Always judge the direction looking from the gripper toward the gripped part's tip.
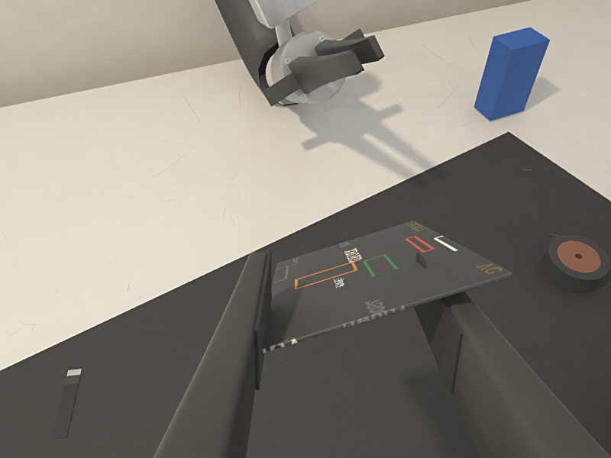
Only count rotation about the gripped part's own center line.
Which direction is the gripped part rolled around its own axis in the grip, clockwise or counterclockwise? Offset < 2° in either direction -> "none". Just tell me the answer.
Counterclockwise
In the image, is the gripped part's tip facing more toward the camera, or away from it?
Away
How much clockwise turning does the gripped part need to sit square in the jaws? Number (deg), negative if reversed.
19
